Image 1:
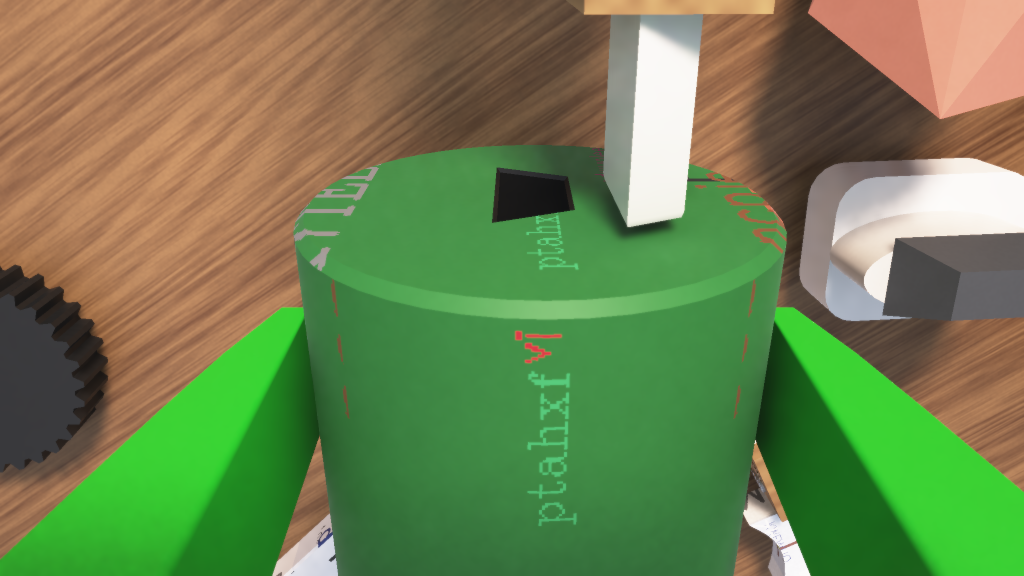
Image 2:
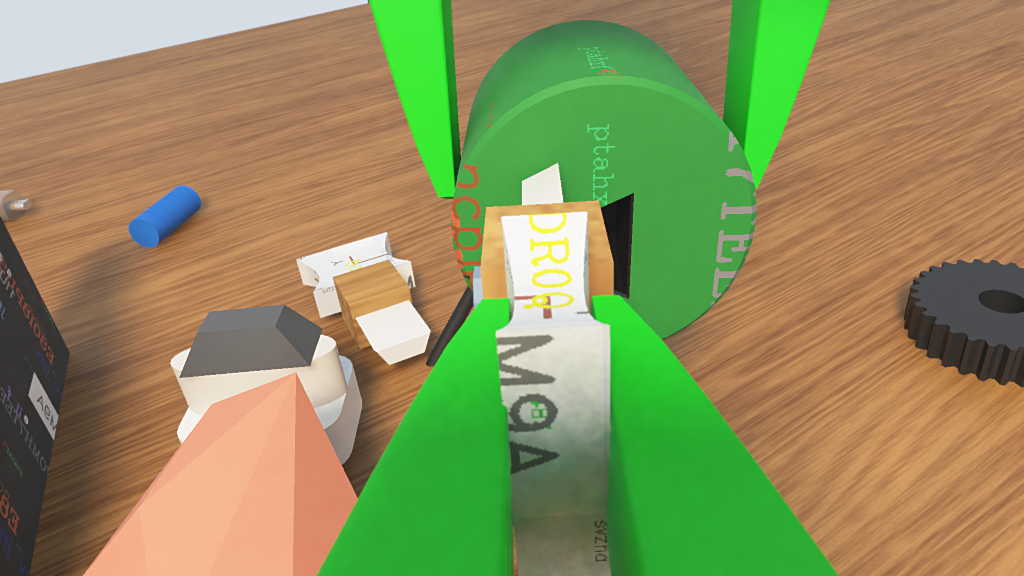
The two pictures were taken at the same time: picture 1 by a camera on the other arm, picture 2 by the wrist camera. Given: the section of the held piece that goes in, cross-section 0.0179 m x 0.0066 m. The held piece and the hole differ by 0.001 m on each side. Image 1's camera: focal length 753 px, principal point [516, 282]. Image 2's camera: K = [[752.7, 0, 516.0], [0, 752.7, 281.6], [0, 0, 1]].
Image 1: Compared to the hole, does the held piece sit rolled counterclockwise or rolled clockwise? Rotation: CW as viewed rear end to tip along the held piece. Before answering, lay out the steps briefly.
Across its tip, its midline runs from [615, 201] to [669, 200]
Matched to the hole, that would run from [615, 200] to [669, 200]
So it's rolled about 2° counterclockwise
=> Counterclockwise
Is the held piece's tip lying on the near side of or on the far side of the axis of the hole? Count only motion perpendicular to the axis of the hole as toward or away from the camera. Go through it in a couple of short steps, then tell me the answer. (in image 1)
Image 1: tip at [642, 200], hole at [532, 192]
Image 2: tip at [541, 209], hole at [606, 248]
Let g be the gap along the axis, d the offset away from image 1's camera, and s the offset to the right in image 1
s ≈ 13.1 mm
In image 1 it looks -0.9 mm out along the axis: 0.95 g + 0.3 d - 0.02 s = -0.9
In image 2 it looks -9.7 mm out along the axis: 0.46 g + 0.84 d - 0.28 s = -9.7
Solving: g = 1.9 mm, d = -8.2 mm
=> Near side
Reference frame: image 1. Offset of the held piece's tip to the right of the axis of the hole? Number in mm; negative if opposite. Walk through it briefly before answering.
Tip at [642, 200], hole at [532, 192]
Gap along the axis ≈ 1.9 mm
Pushed straight in, it lands at [641, 217]
Its miss has a component of 109.1 px right
Scale that way ≈ 8.33 px/mm
Offset = 109.1 / 8.33 = 13.1 mm
=> 13.1
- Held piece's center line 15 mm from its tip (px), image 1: [652, 65]
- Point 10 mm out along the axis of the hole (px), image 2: [611, 273]
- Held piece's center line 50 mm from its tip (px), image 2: [552, 368]
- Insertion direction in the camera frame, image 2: [0.00, -0.48, 0.88]
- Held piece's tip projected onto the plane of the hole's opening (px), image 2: [541, 204]
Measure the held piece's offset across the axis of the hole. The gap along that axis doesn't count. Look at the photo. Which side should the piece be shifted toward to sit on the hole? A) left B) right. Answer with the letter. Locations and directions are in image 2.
B
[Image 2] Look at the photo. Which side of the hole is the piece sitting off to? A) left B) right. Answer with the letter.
A
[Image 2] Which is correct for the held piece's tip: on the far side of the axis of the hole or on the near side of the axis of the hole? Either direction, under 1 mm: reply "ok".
Near side
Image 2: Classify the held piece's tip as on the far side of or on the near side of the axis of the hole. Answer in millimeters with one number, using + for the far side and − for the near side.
-11.1
